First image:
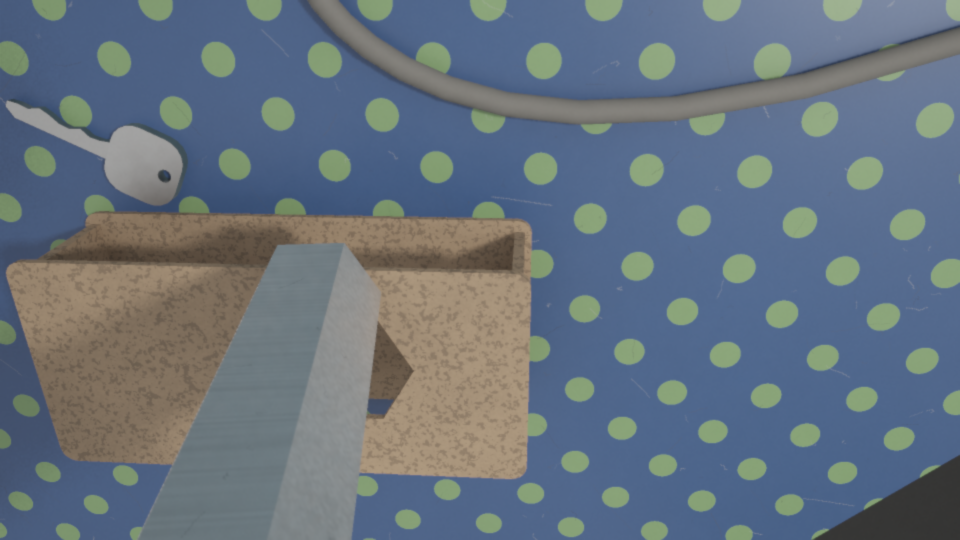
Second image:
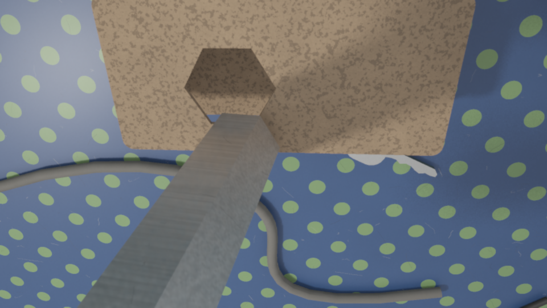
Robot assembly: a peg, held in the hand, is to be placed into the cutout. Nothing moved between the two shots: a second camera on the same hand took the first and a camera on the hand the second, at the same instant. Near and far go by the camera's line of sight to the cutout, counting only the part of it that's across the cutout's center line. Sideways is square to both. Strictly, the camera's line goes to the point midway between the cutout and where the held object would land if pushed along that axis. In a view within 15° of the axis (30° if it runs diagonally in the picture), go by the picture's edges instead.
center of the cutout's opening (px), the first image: [345, 368]
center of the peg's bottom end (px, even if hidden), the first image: [317, 293]
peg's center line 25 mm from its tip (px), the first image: [302, 344]
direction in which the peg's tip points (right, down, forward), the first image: [-0.07, -0.42, 0.90]
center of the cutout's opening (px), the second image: [229, 88]
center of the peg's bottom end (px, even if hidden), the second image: [243, 143]
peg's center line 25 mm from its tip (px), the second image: [225, 175]
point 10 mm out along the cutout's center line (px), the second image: [225, 98]
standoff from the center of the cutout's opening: 2 mm
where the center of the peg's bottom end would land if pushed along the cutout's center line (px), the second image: [244, 140]
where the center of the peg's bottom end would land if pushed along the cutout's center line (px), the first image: [319, 289]
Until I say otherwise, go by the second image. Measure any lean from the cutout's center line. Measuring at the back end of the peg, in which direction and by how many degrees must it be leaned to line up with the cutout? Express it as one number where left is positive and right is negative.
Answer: -8°
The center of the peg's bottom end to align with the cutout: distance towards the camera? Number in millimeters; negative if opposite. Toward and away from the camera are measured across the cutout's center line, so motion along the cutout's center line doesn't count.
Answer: 21
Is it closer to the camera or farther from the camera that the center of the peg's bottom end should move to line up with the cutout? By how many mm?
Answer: 21 mm closer
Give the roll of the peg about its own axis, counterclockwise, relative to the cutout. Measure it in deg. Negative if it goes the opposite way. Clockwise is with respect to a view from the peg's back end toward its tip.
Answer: 0
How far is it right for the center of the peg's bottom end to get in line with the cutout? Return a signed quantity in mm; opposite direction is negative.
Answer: -12
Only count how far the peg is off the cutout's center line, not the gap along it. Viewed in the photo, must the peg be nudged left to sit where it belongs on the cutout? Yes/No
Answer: Yes
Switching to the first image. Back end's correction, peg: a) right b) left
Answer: b
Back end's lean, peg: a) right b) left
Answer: a
